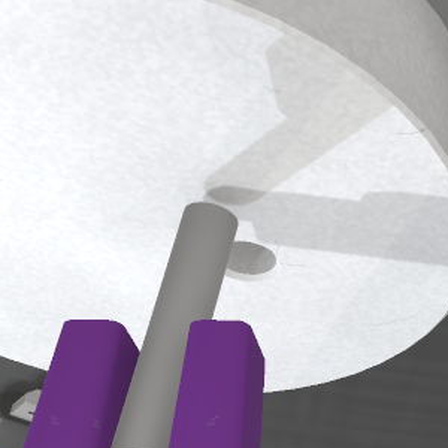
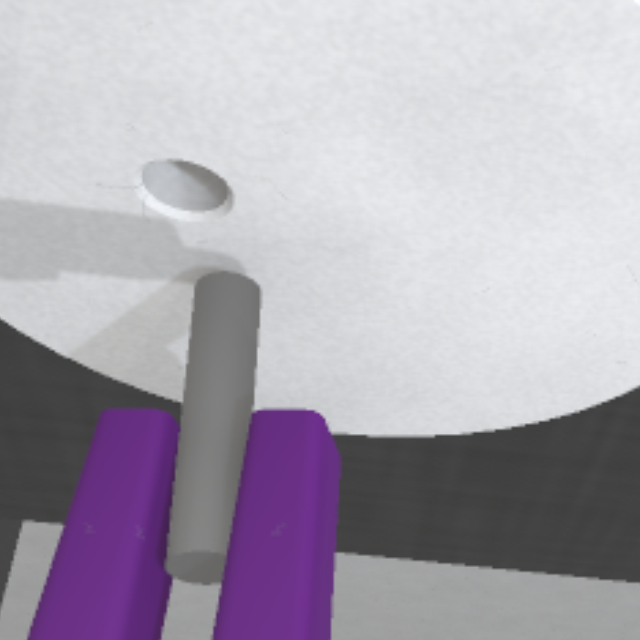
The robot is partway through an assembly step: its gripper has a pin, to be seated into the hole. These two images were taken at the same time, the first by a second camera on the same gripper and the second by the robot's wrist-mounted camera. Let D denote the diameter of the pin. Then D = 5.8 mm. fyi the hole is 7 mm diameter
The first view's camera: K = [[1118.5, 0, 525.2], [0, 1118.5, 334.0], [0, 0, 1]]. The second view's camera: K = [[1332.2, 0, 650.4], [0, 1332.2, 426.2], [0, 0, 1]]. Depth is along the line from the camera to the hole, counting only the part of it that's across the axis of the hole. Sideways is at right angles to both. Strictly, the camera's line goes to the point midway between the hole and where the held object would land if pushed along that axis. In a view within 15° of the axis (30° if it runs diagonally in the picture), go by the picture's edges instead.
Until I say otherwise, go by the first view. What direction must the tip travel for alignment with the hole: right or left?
Right

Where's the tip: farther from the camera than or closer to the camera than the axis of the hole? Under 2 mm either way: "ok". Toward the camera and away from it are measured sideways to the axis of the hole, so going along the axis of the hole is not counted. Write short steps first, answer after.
The first view: tip at (211, 217), hole at (245, 261)
The second view: tip at (228, 291), hole at (183, 191)
Let g be the gap along the axis, d the offset away from the first view's camera, and s the offset to the right in the first view
s ≈ -4.5 mm
In the first view it looks -4.1 mm out along the axis: 0.83 g + 0.56 d + 0.01 s = -4.1
In the second view it looks 7.8 mm out along the axis: 0.8 g - 0.59 d + 0.06 s = 7.8
Solving: g = 2.3 mm, d = -10.6 mm
Answer: Closer

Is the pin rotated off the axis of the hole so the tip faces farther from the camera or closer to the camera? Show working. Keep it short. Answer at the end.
Tip at (211, 217)
20 mm back along its center line: (162, 383)
If it were straight, that would be at (180, 379)
The difference has a component of 8.7 px farther from the camera
At about 4.72 px/mm, that's 8.7 / 4.72 = 1.8 mm
Its rear end leans asin(1.8 / 20) = 5° that way, so its tip points closer to the camera
Answer: Closer

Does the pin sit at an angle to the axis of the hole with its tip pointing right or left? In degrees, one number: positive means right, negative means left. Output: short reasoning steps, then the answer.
Tip at (211, 217)
20 mm back along its center line: (162, 383)
If it were straight, that would be at (180, 379)
The difference has a component of 17.1 px left
At about 10.55 px/mm, that's 17.1 / 10.55 = 1.6 mm
Its rear end leans asin(1.6 / 20) = 5° that way, so its tip points right
Answer: 5
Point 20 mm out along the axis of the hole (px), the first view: (220, 412)
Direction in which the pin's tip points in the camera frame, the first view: [0.11, -0.88, 0.47]
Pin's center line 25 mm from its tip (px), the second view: (207, 533)
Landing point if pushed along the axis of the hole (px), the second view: (232, 271)
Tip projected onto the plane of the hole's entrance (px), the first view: (214, 200)

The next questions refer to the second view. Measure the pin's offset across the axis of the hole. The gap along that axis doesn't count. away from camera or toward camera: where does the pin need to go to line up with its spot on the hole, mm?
toward camera, 10.2 mm

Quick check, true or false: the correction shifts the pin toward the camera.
True

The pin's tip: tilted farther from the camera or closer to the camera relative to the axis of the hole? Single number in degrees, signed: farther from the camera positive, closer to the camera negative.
6
